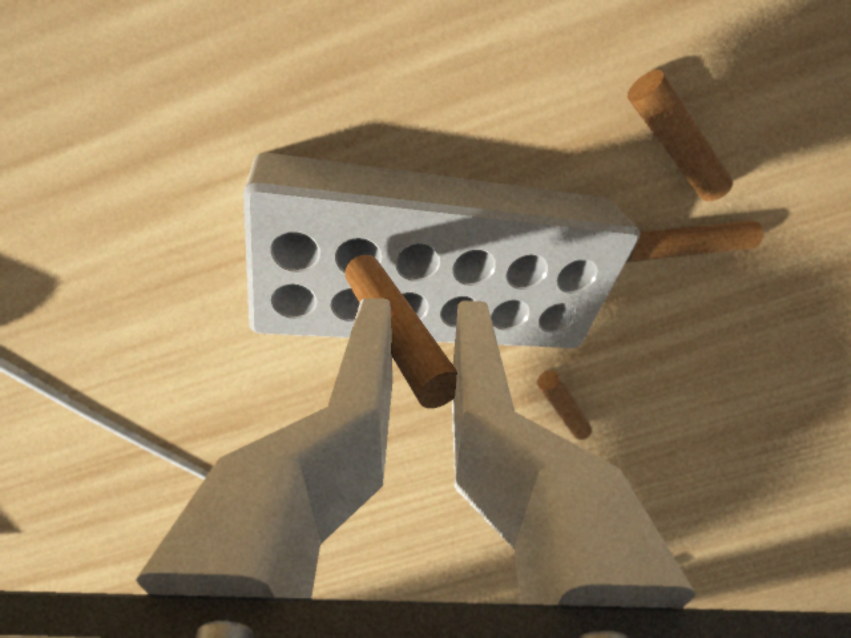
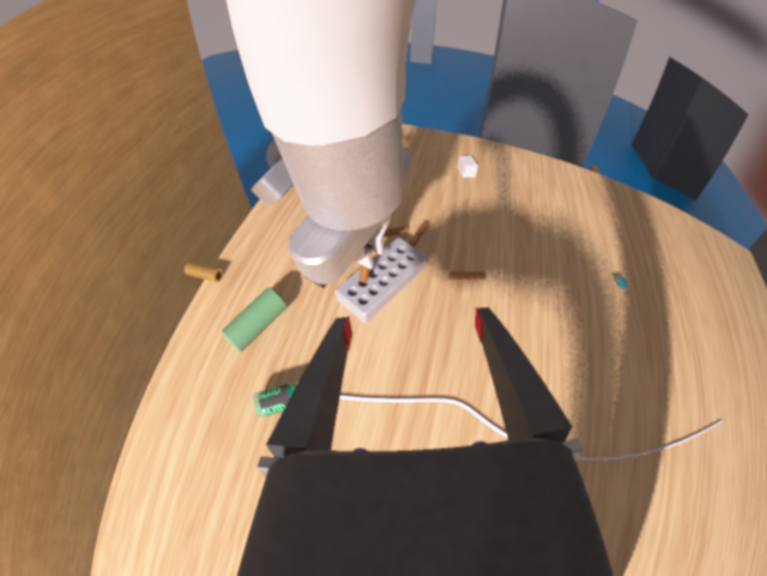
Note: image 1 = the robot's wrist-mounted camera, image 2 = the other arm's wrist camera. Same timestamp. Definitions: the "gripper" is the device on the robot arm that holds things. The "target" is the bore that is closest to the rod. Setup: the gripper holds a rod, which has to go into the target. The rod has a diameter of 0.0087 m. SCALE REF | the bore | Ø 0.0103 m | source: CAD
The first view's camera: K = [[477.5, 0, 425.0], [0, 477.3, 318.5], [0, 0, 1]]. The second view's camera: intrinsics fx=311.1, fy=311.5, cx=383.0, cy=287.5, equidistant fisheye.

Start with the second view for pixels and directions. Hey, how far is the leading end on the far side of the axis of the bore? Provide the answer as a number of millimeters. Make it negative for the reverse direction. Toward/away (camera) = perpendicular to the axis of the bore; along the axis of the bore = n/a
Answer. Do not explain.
0.3
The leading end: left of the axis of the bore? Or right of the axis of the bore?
Right
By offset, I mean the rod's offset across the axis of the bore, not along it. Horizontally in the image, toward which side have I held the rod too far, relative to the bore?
The right.
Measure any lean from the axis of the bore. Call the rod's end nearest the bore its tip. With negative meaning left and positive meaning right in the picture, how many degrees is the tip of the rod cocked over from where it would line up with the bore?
-10°
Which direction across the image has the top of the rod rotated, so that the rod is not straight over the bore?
Right
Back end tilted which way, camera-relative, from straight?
Away from the camera.
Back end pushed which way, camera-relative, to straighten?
Toward the camera.
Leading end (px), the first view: [362, 271]
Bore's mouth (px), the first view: [358, 257]
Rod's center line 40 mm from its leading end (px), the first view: [439, 387]
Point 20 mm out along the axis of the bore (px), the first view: [362, 310]
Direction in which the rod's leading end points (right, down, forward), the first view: [-0.42, -0.58, 0.69]
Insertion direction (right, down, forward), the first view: [-0.14, -0.64, 0.75]
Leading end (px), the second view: [363, 279]
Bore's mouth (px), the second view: [363, 282]
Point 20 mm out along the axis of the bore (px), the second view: [362, 270]
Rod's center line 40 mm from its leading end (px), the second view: [368, 246]
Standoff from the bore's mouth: 5.1 mm
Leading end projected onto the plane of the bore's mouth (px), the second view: [363, 282]
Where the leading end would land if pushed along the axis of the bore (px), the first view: [361, 259]
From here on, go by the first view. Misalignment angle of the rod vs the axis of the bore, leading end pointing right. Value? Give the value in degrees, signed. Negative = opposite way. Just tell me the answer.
-17
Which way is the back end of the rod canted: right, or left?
It's canted right.
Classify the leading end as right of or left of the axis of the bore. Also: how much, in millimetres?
Right, 0.8 mm
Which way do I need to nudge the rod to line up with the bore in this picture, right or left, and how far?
Left, 0.8 mm
